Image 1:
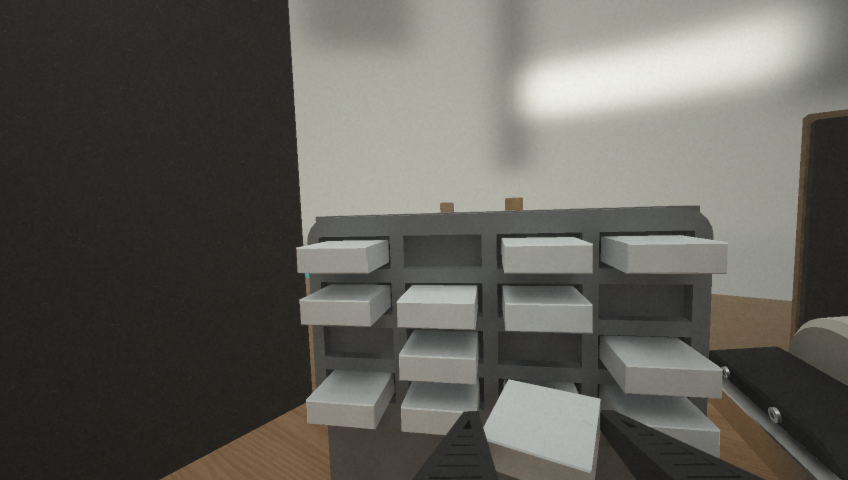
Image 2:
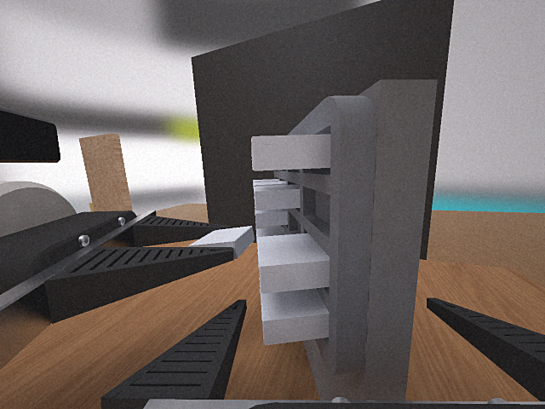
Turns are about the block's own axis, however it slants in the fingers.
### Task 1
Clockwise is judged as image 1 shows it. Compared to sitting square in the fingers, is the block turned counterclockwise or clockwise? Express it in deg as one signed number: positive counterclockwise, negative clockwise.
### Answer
5
